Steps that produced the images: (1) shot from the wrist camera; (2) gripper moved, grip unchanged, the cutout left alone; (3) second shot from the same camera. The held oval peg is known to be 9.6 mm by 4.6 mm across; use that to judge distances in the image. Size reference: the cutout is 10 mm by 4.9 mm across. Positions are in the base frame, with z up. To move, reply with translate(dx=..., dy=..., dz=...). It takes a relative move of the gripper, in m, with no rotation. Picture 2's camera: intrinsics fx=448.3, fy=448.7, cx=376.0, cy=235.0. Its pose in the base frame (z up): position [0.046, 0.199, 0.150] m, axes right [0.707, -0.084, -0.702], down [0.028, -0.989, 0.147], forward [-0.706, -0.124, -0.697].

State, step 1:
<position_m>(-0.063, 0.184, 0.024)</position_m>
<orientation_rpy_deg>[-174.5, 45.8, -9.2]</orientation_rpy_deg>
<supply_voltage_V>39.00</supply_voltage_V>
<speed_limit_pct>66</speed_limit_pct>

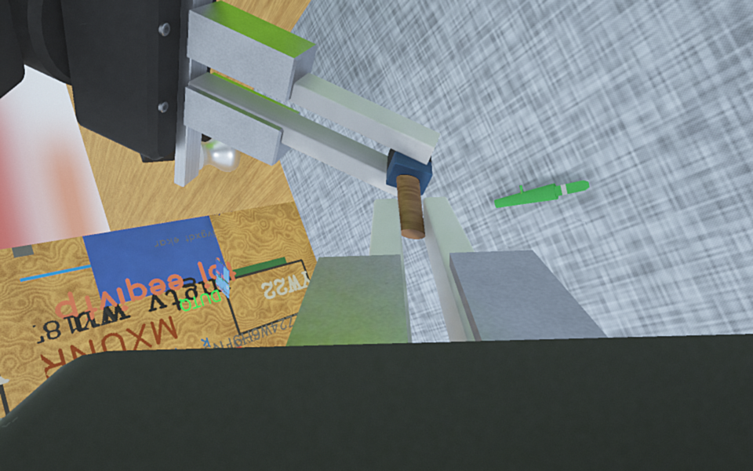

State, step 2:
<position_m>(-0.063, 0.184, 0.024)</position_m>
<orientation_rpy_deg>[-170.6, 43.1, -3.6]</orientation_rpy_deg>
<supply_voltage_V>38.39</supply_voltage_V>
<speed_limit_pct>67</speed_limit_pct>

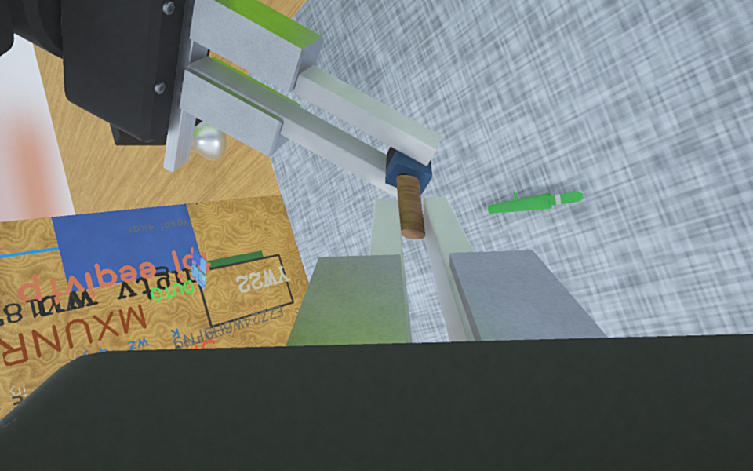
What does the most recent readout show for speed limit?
67%

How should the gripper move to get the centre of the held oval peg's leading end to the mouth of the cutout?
translate(dx=-0.002, dy=0.000, dz=-0.003)
